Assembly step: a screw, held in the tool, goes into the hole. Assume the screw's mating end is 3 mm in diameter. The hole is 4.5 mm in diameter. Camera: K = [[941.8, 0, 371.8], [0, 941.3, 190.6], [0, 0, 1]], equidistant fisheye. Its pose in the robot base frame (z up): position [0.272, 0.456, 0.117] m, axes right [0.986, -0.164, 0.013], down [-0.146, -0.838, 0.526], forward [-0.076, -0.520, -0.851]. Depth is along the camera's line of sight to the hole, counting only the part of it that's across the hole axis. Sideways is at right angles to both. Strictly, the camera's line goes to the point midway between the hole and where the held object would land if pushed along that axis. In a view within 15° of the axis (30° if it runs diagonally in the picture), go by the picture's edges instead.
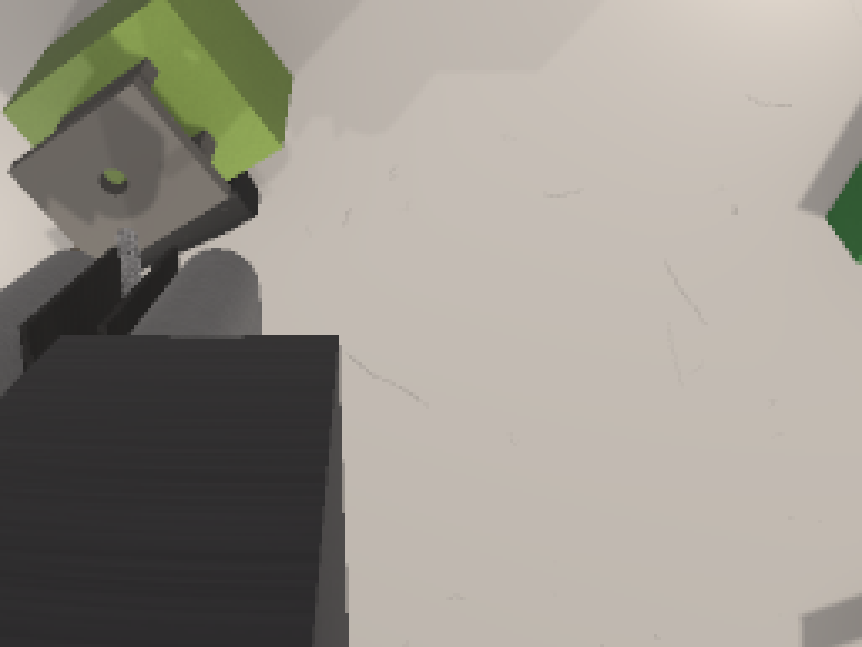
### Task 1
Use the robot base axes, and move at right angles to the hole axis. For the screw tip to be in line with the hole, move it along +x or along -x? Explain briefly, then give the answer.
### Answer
Move right ≈ -4.5 mm, along [0.82, -0.58, 0.00]
Move farther from the camera ≈ -2.3 mm, along [-0.58, -0.82, 0.00]
x: -4.5 × 0.82 + -2.3 × -0.58 = -2.4 mm
Final answer: -x
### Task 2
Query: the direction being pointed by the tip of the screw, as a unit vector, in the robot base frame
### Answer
[-0.26, 0.06, -0.96]
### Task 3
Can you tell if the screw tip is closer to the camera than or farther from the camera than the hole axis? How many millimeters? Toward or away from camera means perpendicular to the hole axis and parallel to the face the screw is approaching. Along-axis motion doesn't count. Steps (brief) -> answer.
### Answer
Tip at (126, 236), hole at (113, 182)
Gap along the axis ≈ 8.0 mm
Pushed straight in, it lands at (137, 205)
Its miss has a component of 12.9 px farther from the camera
Scale that way ≈ 5.59 px/mm
Offset = 12.9 / 5.59 = 2.3 mm
Final answer: Farther, 2.3 mm
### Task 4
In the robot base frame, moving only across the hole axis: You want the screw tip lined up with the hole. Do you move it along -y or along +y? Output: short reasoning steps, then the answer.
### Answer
Move right ≈ -4.5 mm, along [0.82, -0.58, 0.00]
Move farther from the camera ≈ -2.3 mm, along [-0.58, -0.82, 0.00]
y: -4.5 × -0.58 + -2.3 × -0.82 = 4.5 mm
Final answer: +y
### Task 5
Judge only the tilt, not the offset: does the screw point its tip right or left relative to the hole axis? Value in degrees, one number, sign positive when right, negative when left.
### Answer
-14
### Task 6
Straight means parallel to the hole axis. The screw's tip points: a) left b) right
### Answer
a
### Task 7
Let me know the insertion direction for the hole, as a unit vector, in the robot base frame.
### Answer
[0.00, 0.00, -1.00]
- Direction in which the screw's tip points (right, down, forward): [-0.28, -0.52, 0.81]
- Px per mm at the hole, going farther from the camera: 5.6
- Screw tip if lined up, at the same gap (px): (101, 212)
